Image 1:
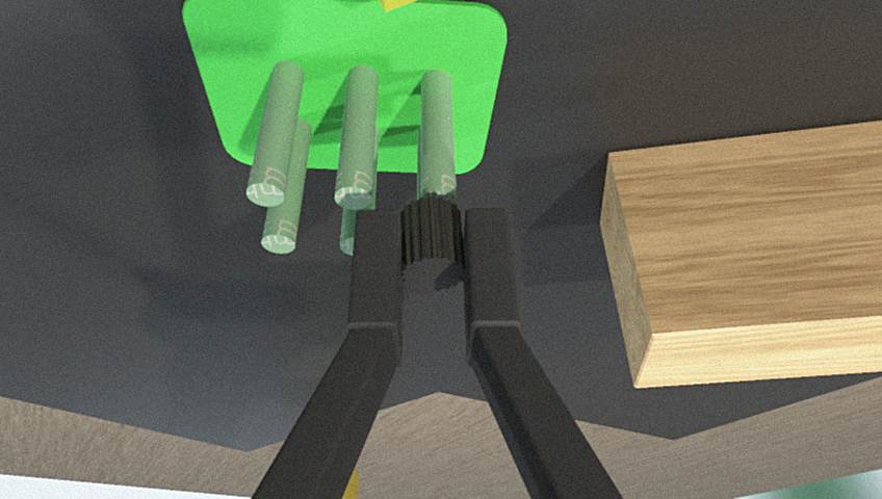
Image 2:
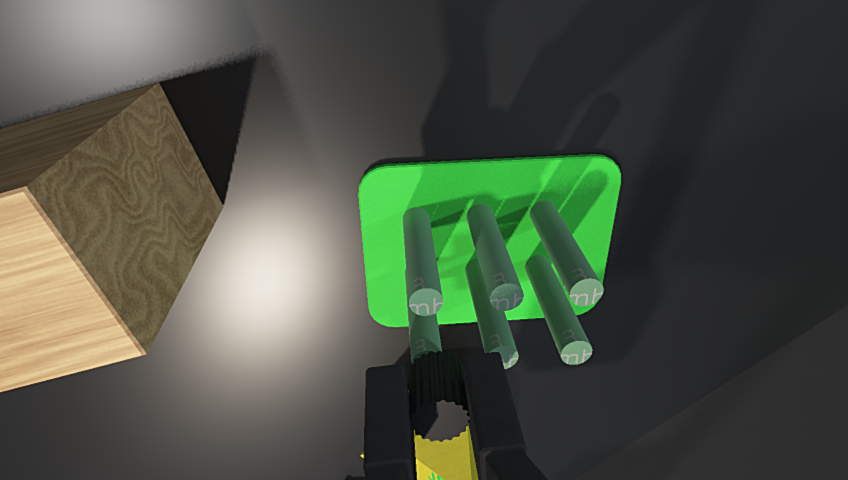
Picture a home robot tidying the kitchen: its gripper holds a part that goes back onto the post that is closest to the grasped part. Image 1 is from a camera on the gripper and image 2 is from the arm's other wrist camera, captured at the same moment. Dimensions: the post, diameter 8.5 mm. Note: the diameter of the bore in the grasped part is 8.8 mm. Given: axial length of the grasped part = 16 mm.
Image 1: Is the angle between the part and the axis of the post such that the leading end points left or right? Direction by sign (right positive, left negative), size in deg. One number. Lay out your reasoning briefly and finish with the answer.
Leading end at x=430, y=215
10 mm back along its center line: x=432, y=251
If it were straight, that would be at x=430, y=251
The difference has a component of 1.9 px right
At about 4.47 px/mm, that's 1.9 / 4.47 = 0.4 mm
Its back end leans asin(0.4 / 10) = 2° that way, so its leading end points left
=> -2
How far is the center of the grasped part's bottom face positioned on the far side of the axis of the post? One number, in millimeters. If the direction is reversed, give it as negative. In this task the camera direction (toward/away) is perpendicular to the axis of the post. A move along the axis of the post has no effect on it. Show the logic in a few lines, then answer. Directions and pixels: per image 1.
Image 1: leading end at x=430, y=215, post at x=438, y=201
Image 2: leading end at x=436, y=371, post at x=427, y=362
Let g be the gap along the axis, d the offset away from image 1's camera, and s the offset to the right in image 1
s ≈ -2.0 mm
In image 1 it looks 3.2 mm out along the axis: 0.78 g + 0.63 d + 0.01 s = 3.2
In image 2 it looks 2.4 mm out along the axis: 0.69 g - 0.72 d + 0.01 s = 2.4
Solving: g = 3.9 mm, d = 0.3 mm
=> 0.3
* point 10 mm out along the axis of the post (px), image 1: x=439, y=236
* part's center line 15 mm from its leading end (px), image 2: x=439, y=417
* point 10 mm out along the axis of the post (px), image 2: x=430, y=391
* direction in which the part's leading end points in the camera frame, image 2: [-0.03, -0.52, 0.86]
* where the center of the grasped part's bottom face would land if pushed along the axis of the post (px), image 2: x=435, y=360
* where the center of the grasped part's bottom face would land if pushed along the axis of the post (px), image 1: x=430, y=202
